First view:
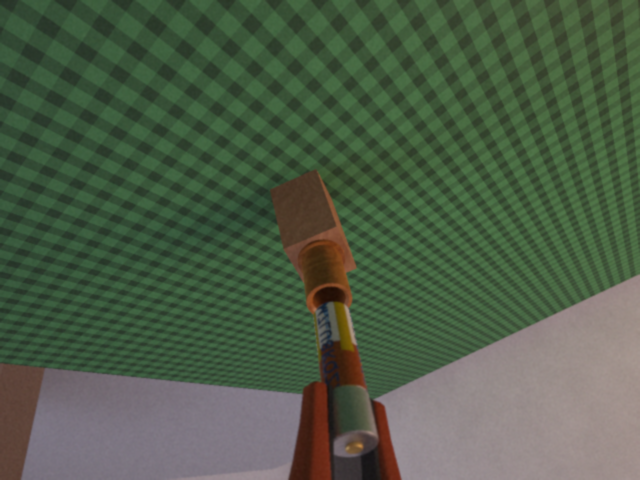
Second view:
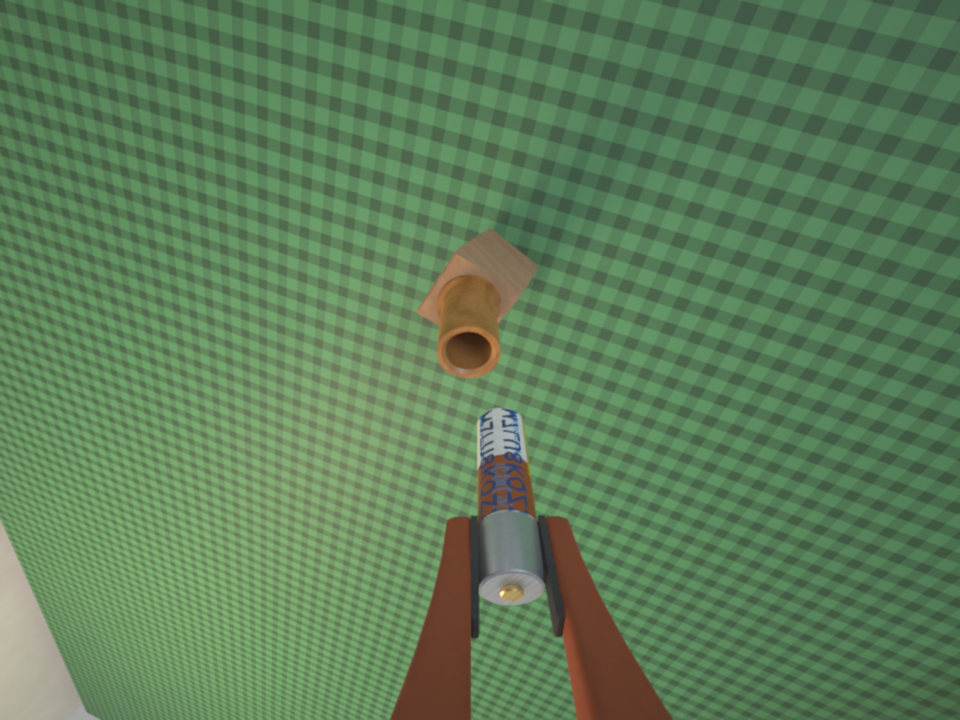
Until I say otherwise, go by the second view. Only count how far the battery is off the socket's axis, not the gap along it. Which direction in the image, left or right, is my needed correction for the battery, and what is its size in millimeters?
Left, 9.3 mm

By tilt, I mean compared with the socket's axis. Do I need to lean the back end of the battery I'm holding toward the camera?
No.

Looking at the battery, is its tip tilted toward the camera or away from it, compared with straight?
away

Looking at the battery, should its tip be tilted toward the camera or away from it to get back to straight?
toward

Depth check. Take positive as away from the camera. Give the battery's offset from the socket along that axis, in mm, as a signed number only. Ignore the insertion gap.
+10.7
